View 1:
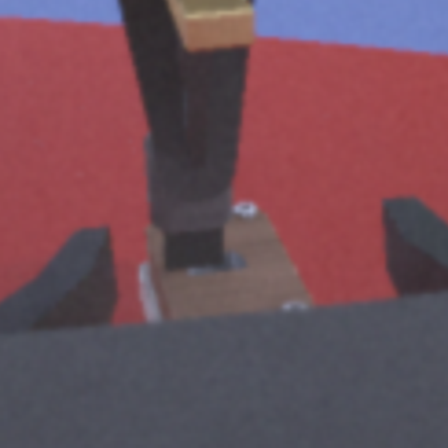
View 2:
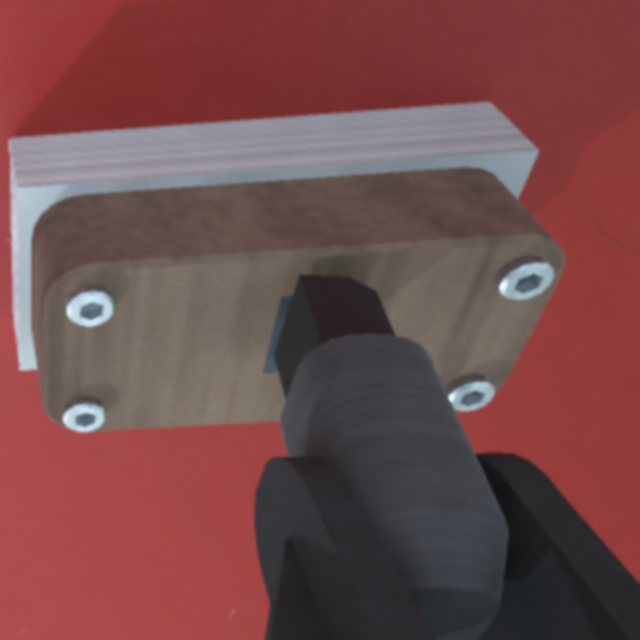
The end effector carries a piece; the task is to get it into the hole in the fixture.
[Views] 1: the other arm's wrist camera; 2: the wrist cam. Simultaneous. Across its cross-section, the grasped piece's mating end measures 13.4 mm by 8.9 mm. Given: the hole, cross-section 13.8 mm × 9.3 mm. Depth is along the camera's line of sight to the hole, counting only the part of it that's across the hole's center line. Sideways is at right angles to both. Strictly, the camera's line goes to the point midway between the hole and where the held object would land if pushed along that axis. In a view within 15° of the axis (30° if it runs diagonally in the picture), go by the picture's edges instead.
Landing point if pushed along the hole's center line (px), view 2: x=317, y=304
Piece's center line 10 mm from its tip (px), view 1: x=191, y=222
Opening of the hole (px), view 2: x=309, y=334
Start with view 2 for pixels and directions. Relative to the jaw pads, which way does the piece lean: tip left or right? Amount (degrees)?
Right, 6.8°
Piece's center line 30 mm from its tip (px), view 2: x=403, y=544
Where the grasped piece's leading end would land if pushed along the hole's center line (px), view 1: x=193, y=265
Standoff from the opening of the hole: 2.2 mm
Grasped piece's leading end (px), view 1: x=193, y=257
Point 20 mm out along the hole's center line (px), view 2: x=375, y=468
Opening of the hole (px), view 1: x=215, y=262
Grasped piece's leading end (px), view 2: x=324, y=316
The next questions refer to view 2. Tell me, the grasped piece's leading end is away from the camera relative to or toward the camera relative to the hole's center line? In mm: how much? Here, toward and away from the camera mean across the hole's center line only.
Toward, 4.6 mm
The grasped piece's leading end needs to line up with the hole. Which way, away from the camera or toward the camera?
Away
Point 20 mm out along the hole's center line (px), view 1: x=211, y=186
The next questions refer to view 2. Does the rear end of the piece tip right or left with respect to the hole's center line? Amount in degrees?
Left, 6.0°
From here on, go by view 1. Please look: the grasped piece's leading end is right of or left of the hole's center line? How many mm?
Left, 5.2 mm
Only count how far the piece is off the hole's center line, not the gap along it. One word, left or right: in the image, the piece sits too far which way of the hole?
left
